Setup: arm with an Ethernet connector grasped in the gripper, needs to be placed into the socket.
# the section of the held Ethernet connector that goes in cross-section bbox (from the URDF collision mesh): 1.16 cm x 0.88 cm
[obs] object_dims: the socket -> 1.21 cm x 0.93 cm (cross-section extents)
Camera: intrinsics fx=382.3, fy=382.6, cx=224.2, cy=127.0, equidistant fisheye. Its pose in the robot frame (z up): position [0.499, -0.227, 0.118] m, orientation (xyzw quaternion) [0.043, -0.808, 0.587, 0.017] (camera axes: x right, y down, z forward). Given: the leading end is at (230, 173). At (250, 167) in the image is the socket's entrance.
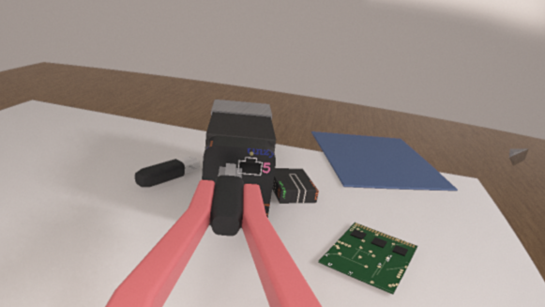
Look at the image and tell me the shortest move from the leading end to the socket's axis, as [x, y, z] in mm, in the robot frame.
[-10.5, 0.0, 0.0]
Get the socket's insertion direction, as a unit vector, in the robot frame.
[0.00, -1.00, 0.00]
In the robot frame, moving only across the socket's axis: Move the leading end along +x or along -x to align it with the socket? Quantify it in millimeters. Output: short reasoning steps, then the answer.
Move right ≈ 10.5 mm, along [-1.00, 0.00, 0.07]
Move to the far side ≈ 0.7 mm, along [-0.07, 0.00, -1.00]
x: 10.5 × -1.0 + 0.7 × -0.07 = -10.5 mm
Answer: -x, 10.5 mm
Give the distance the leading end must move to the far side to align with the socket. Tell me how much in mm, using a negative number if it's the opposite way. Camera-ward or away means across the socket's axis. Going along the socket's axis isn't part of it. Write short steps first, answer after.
Leading end at (230, 173), socket at (250, 167)
Gap along the axis ≈ 9.1 mm
Pushed straight in, it lands at (230, 166)
Its miss has a component of 1.2 px to the near side
Scale that way ≈ 1.67 px/mm
Offset = 1.2 / 1.67 = 0.7 mm
Answer: 0.7
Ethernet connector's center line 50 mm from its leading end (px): (225, 224)
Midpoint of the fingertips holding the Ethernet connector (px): (228, 191)
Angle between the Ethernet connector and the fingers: 0 degrees
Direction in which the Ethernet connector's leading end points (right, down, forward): [0.05, -0.31, 0.95]
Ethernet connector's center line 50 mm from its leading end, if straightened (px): (225, 224)
